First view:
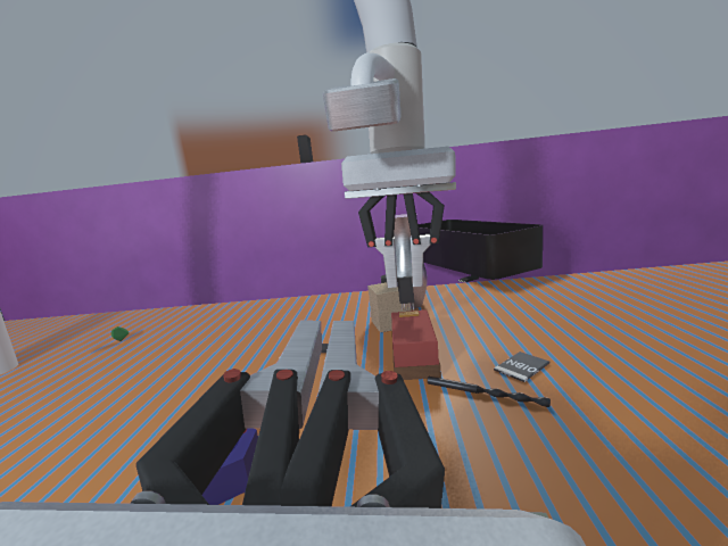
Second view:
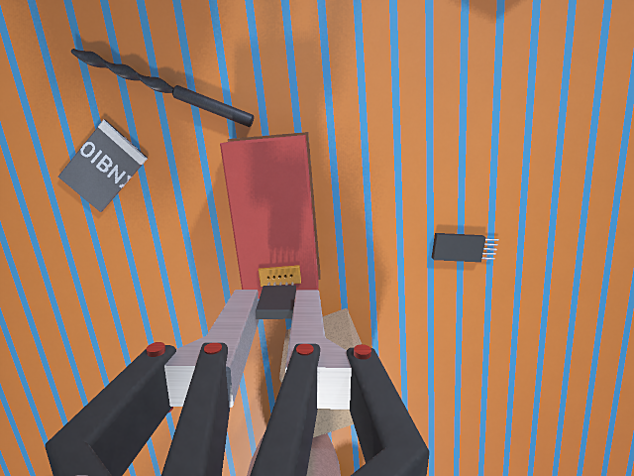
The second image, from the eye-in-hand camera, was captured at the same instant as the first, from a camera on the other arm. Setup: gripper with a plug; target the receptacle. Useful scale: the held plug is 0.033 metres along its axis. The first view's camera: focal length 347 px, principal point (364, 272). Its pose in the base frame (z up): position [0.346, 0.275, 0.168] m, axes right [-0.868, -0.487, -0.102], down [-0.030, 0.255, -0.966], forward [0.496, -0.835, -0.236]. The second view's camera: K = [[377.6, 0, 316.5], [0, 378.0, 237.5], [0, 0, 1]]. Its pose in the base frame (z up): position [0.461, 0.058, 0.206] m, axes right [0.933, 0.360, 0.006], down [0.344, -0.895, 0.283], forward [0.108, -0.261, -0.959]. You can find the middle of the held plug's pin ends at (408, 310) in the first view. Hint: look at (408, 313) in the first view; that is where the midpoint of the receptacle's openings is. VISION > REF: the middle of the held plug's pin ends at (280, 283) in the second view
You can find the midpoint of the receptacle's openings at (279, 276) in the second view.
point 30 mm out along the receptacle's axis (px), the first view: (406, 282)
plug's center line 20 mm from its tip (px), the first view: (405, 290)
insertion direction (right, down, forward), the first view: [0.10, 0.97, 0.24]
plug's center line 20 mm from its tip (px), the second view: (277, 300)
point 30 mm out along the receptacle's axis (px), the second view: (272, 308)
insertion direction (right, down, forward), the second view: [-0.01, -0.28, 0.96]
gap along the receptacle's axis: 2.4 mm
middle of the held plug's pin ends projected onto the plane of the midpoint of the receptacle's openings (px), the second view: (281, 281)
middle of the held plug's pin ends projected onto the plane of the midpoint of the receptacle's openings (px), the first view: (408, 312)
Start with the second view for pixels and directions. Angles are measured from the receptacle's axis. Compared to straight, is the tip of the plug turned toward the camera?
No
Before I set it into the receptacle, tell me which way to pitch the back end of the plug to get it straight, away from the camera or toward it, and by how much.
Away from the camera by 4°
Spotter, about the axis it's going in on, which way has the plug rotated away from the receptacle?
Clockwise
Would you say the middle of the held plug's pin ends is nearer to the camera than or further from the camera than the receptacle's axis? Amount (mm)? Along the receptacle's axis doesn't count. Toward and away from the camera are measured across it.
1.8 mm further
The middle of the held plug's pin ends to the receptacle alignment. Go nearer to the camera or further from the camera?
nearer
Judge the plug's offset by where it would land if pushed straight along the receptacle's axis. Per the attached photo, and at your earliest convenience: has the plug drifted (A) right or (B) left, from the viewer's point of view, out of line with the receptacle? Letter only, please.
A
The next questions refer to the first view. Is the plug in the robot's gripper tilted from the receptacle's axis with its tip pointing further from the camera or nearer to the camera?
further
